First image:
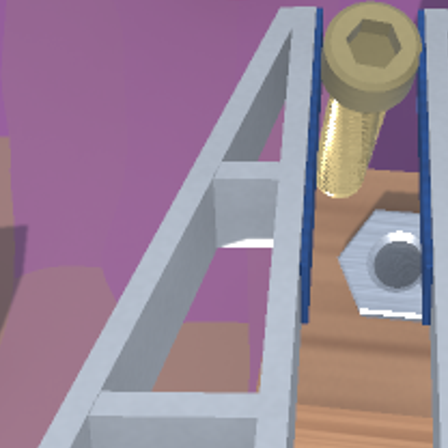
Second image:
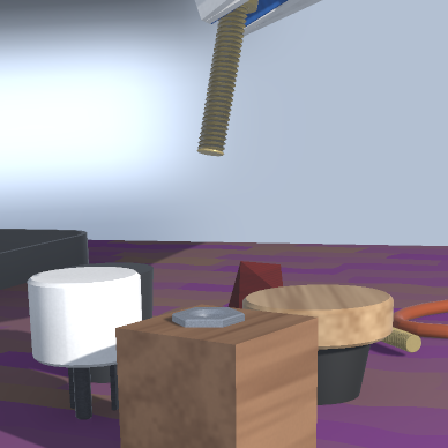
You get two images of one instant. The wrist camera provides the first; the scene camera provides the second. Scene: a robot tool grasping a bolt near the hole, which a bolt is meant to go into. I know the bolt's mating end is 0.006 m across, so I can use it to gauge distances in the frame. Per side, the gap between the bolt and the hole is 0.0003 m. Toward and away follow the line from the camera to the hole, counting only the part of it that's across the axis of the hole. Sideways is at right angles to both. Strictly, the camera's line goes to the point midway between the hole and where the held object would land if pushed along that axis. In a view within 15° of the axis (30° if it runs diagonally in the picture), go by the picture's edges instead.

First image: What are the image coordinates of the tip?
[338, 173]

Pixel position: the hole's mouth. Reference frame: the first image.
[397, 261]

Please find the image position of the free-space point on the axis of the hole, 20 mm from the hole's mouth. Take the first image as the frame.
[374, 203]

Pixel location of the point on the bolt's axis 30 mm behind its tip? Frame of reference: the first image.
[366, 69]

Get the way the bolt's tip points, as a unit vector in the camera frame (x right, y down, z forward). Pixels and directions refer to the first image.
[-0.12, 0.49, 0.86]

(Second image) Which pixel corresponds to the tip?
[210, 153]

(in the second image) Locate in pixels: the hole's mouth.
[207, 312]

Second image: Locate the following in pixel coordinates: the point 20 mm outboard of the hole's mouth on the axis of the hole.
[206, 223]

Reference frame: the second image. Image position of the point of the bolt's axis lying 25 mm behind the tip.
[230, 32]

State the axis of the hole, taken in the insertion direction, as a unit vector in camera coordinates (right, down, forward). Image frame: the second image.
[0.05, 0.95, 0.29]

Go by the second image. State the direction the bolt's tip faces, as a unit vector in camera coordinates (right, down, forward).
[-0.15, 0.98, 0.12]

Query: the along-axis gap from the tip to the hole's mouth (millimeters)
35 mm

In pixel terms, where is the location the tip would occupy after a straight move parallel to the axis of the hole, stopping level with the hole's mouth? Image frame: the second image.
[212, 315]

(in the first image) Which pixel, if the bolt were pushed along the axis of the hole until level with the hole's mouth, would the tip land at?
[383, 279]

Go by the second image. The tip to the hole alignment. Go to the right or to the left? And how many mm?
left, 1 mm

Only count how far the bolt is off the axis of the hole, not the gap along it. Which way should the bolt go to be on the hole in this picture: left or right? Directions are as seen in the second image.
left

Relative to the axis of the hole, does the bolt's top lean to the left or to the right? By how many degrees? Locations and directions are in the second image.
right, 11°

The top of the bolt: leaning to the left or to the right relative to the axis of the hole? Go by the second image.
right

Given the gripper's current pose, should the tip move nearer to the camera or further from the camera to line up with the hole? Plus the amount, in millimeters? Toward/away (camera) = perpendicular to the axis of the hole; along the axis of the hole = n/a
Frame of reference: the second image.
further, 3 mm

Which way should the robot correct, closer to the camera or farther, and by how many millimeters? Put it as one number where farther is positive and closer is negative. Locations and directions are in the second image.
+3 mm

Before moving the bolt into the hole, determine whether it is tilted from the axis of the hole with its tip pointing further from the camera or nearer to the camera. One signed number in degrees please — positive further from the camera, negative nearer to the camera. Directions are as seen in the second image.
-11

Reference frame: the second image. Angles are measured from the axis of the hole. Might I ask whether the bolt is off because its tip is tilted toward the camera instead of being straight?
Yes
